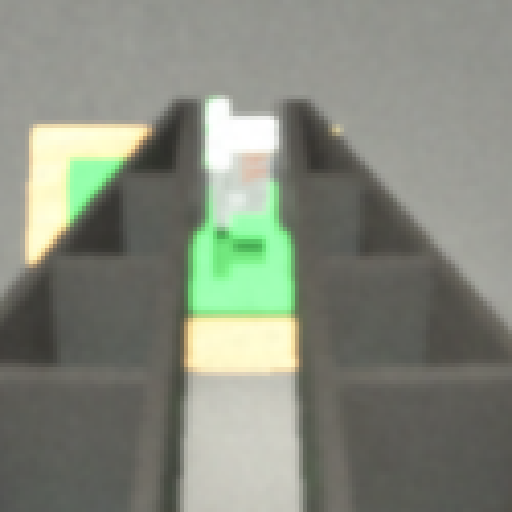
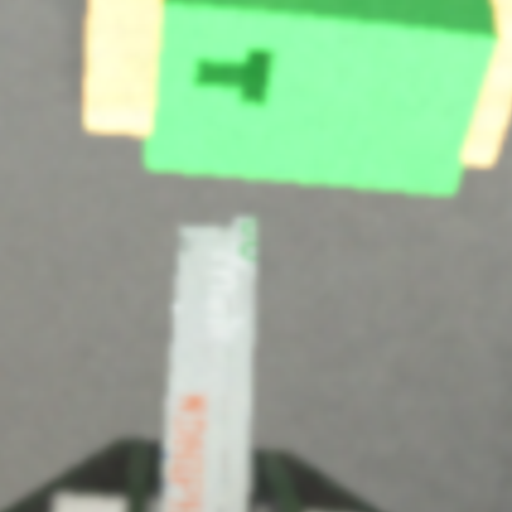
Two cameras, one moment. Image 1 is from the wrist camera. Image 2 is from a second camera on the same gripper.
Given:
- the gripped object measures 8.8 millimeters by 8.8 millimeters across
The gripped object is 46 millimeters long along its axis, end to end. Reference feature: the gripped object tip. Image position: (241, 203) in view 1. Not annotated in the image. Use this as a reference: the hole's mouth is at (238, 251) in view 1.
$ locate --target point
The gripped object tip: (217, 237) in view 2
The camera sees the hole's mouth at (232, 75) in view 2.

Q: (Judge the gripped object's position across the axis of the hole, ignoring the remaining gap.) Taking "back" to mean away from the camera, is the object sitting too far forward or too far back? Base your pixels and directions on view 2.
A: too far back

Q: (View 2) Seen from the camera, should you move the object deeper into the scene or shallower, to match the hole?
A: Shallower

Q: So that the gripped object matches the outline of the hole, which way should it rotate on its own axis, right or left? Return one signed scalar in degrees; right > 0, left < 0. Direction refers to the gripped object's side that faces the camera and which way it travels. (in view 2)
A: 0

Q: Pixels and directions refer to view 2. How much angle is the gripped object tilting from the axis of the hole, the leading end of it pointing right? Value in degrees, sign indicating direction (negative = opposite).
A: 1
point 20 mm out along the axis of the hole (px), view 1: (236, 233)
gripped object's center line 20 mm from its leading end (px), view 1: (241, 177)
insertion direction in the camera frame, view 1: [0.02, 0.31, 0.95]
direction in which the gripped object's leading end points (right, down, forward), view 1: [0.00, 0.31, 0.95]
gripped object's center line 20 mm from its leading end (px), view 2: (209, 368)
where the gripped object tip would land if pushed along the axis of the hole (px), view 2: (222, 96)
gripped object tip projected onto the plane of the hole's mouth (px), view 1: (244, 230)
